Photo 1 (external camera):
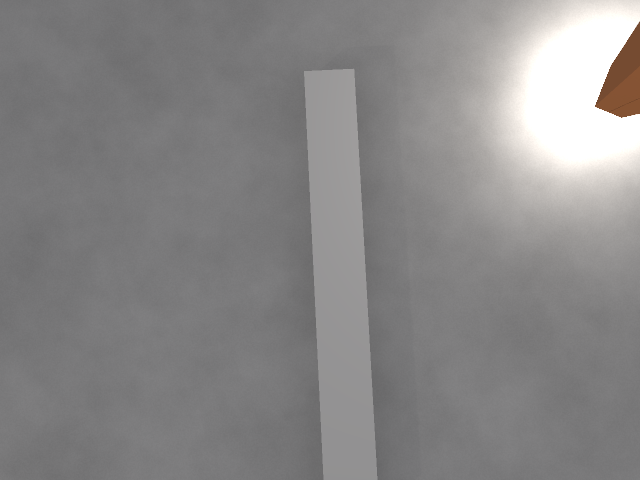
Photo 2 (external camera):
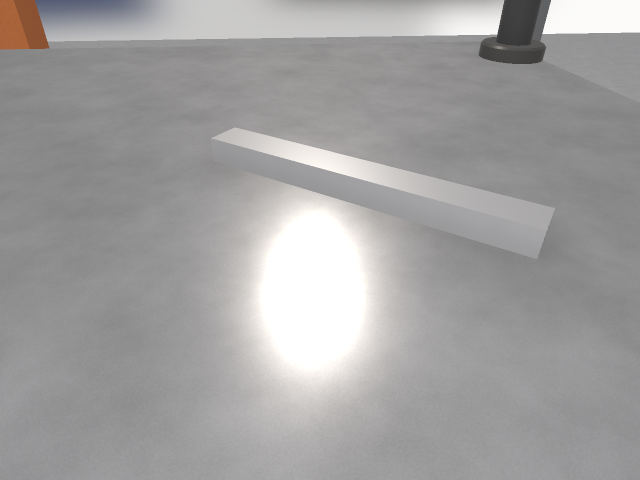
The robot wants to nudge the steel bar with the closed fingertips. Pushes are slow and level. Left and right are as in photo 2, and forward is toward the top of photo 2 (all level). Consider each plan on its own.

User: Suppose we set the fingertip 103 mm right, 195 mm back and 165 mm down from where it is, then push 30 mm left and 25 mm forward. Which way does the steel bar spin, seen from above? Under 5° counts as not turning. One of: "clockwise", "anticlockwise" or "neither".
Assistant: neither

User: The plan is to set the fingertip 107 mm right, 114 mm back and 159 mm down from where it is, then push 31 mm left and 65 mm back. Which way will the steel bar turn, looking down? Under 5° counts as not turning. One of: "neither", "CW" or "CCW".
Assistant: CW

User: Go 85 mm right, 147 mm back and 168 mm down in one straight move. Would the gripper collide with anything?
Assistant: Yes

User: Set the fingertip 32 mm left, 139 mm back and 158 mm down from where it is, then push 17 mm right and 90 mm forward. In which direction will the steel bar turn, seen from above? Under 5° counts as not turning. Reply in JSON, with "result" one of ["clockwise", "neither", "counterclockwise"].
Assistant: {"result": "clockwise"}

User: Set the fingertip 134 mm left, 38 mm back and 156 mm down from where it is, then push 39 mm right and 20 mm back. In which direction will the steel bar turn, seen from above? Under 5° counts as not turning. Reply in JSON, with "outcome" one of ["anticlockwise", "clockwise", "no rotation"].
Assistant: {"outcome": "no rotation"}

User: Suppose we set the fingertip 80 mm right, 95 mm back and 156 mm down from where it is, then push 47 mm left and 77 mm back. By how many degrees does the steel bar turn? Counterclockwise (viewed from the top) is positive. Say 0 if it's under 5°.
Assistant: -24

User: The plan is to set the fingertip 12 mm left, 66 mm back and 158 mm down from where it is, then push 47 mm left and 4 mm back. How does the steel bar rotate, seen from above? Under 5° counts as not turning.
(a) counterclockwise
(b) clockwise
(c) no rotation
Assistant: a

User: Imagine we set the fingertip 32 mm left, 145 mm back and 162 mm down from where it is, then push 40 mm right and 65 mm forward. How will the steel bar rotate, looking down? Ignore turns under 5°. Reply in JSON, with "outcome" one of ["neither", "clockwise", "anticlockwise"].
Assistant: {"outcome": "clockwise"}

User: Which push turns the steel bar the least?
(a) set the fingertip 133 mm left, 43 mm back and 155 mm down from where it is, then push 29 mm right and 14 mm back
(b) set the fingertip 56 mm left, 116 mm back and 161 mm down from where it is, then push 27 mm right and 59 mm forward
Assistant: (a)

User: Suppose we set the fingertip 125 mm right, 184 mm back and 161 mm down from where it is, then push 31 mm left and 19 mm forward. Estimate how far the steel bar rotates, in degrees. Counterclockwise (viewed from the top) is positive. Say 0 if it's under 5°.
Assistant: 0

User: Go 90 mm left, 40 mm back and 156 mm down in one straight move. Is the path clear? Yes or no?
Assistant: No

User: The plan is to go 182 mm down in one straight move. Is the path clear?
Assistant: No
